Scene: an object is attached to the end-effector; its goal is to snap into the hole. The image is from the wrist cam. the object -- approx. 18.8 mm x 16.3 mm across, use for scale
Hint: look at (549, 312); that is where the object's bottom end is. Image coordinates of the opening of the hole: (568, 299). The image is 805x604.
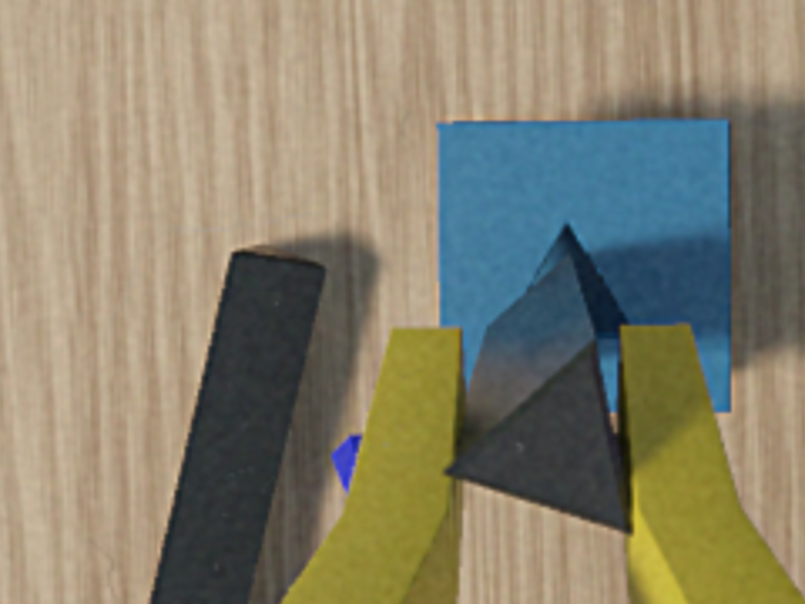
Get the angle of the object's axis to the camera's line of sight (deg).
8
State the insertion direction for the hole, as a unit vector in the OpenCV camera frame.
[0.04, -0.03, 1.00]
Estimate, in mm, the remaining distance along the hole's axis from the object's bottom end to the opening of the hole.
Can't tell exactly from nearly end-on: probably 0 to 6 mm. A look from the side would settle it.
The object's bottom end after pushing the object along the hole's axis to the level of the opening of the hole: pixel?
(549, 312)
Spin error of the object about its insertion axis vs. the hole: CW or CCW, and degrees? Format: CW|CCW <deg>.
CW 19
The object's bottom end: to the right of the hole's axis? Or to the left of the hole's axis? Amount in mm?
3.2 mm left
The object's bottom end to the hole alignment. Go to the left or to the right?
Right
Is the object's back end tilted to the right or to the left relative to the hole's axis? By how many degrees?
3° right
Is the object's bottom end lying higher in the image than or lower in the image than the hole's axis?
Lower
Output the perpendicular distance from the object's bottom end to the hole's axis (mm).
3.9
